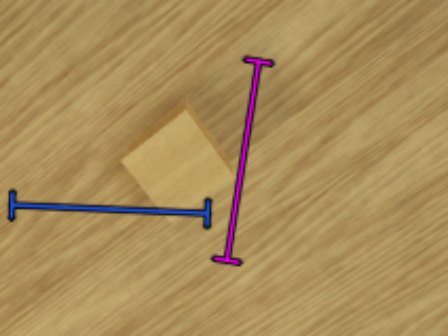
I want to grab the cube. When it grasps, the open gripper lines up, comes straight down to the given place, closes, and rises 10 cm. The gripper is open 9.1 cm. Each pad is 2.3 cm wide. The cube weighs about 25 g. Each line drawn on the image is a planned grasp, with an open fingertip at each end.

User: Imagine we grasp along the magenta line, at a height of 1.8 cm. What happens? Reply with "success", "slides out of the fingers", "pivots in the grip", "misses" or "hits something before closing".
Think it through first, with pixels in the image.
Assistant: Open fingertips: (226, 260) and (258, 61)
Way in: clear.
The fingers overlap it by 1.7 cm from their tips.
They meet a corner or a slope.
That's too steep for friction to hold.
Answer: slides out of the fingers
